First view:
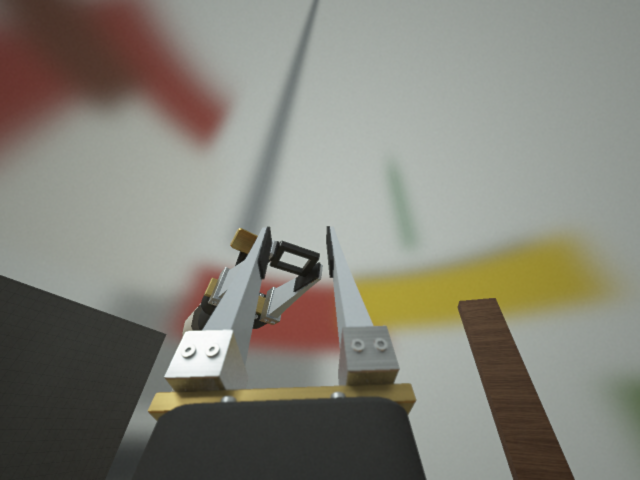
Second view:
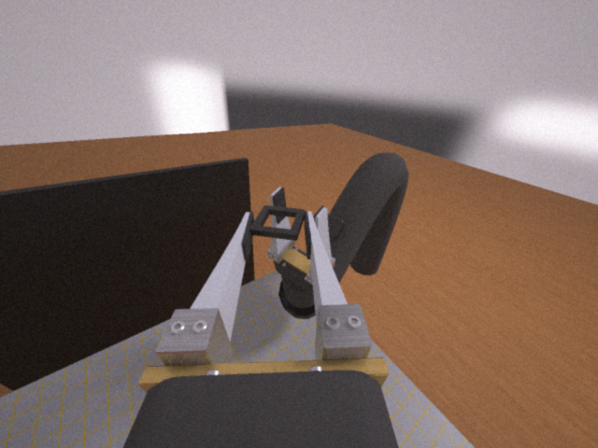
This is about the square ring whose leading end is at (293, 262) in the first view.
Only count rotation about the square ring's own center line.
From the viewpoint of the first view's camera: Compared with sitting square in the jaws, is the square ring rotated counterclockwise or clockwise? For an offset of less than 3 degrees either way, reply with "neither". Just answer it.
counterclockwise

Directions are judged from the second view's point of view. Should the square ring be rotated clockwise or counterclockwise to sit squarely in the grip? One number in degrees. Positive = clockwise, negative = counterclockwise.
-13

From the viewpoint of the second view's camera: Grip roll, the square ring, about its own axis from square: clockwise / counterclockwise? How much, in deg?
clockwise, 13 degrees

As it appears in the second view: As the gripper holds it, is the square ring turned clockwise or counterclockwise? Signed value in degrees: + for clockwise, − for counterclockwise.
13
